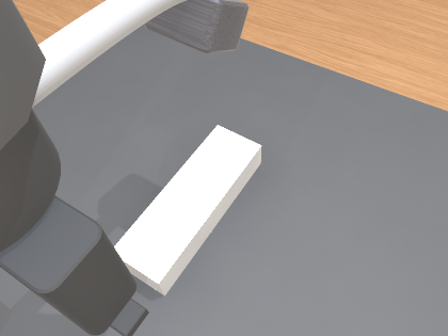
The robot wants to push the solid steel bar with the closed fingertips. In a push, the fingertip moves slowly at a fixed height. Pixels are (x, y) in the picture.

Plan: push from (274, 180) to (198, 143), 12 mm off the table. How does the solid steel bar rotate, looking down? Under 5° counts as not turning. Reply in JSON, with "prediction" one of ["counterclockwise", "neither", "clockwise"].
{"prediction": "counterclockwise"}
